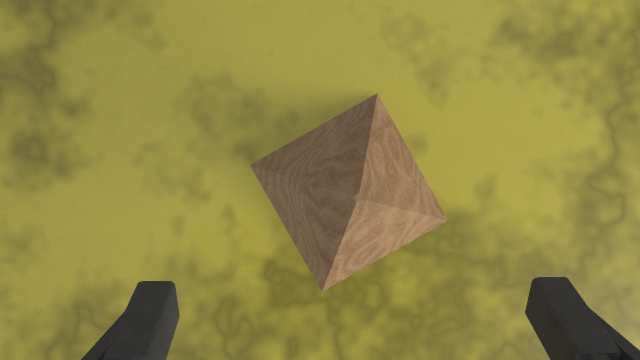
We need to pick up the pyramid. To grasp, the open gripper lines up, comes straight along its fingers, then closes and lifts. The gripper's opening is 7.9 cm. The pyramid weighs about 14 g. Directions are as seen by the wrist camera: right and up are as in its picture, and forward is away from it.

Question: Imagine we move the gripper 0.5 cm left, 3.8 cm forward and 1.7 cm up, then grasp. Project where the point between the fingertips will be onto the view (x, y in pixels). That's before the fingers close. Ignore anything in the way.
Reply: [330, 212]

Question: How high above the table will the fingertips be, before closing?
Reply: 1.6 cm

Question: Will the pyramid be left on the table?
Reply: Yes.

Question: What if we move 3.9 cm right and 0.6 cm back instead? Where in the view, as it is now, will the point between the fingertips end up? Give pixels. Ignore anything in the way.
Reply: [536, 304]

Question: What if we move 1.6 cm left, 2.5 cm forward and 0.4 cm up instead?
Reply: [288, 261]

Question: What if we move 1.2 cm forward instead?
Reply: [350, 286]

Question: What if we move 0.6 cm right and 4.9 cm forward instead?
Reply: [362, 263]

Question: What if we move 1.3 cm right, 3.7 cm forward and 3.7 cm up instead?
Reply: [388, 144]

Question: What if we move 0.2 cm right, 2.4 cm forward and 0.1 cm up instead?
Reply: [356, 275]
